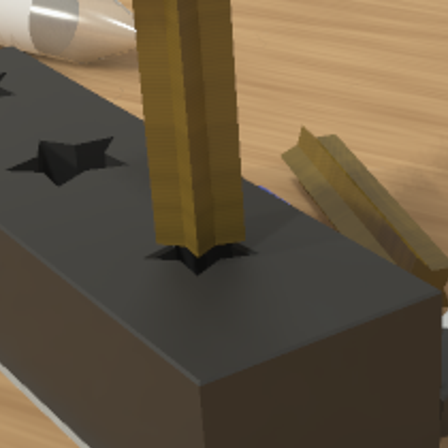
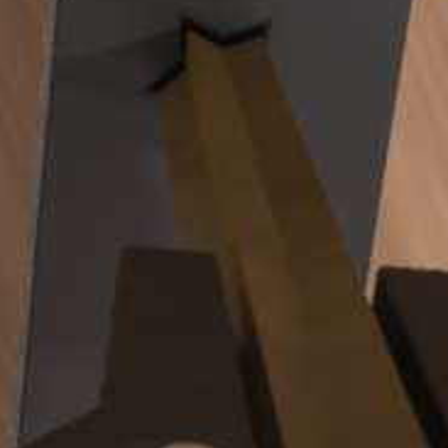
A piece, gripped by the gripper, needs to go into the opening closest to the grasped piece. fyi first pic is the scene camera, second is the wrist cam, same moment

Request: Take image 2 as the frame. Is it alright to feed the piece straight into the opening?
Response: Yes. It's lined up and straight, so slide it straight in.
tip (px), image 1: [202, 236]
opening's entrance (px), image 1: [202, 247]
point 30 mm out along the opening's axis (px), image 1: [187, 71]
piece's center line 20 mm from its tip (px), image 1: [192, 120]
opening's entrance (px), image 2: [217, 76]
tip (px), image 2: [218, 81]
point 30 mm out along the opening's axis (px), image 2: [245, 176]
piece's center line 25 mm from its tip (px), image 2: [241, 163]
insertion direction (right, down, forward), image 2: [-0.02, -0.24, 0.97]
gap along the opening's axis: 2.1 mm
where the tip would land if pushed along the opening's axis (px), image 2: [217, 75]
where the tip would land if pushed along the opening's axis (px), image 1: [203, 247]
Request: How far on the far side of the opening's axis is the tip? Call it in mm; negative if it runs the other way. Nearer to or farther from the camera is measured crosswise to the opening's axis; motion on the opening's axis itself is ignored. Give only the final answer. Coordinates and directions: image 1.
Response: -0.1
